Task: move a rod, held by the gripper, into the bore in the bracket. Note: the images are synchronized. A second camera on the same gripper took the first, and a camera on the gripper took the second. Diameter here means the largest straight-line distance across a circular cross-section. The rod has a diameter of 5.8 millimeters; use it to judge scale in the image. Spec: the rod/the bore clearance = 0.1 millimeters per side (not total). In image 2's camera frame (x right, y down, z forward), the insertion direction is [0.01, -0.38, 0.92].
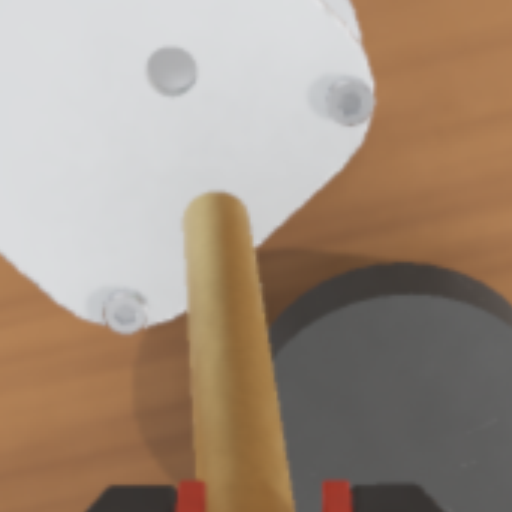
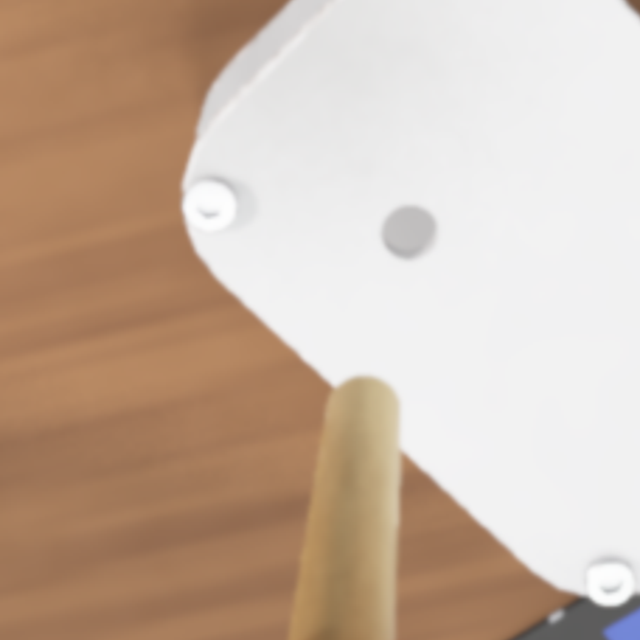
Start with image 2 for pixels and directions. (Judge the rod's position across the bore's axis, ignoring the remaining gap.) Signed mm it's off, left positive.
6.0 mm
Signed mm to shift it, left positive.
-6.0 mm
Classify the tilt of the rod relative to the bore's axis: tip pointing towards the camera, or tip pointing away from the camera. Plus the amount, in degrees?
Away, 4°
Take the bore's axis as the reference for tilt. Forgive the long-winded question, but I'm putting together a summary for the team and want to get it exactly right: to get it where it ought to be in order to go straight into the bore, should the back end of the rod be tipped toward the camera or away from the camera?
Away
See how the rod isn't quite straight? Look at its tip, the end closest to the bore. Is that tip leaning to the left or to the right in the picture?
Right
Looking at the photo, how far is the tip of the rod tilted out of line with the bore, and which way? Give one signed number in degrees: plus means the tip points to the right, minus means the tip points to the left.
3°
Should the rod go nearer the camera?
No
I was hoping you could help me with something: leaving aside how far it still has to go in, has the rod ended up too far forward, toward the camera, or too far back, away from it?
forward
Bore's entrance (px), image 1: x=171, y=71
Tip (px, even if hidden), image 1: x=215, y=218
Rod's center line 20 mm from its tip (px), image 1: x=227, y=335
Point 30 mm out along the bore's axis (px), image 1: x=155, y=157
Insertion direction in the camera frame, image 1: [0.01, -0.38, 0.92]
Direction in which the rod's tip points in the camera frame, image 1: [-0.06, -0.44, 0.90]
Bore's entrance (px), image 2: x=410, y=232
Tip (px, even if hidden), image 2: x=364, y=407
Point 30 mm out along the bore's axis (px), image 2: x=430, y=337
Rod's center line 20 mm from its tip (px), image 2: x=354, y=509
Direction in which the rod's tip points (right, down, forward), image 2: [0.07, -0.32, 0.95]
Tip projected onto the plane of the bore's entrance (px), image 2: x=350, y=231
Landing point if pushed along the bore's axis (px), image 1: x=224, y=73
